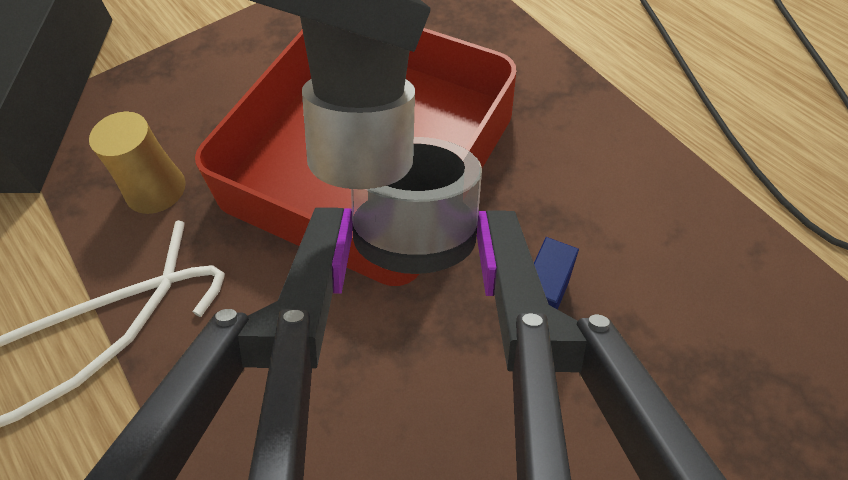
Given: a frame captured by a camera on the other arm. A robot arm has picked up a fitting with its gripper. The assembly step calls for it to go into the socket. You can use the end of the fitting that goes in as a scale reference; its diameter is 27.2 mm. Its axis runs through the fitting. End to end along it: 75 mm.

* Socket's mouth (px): (415, 165)
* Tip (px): (360, 163)
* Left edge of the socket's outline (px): (366, 165)
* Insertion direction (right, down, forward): [-0.02, 0.82, 0.58]
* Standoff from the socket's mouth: 12 mm
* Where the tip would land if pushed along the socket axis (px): (362, 202)
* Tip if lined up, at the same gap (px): (416, 129)
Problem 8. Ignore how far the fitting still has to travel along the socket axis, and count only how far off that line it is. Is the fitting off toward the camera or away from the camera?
toward the camera
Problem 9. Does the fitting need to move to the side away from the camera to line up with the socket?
Yes
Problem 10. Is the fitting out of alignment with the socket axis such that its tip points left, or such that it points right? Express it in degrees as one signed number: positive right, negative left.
-1
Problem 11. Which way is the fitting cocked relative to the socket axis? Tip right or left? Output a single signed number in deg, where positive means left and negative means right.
1
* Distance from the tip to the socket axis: 25 mm
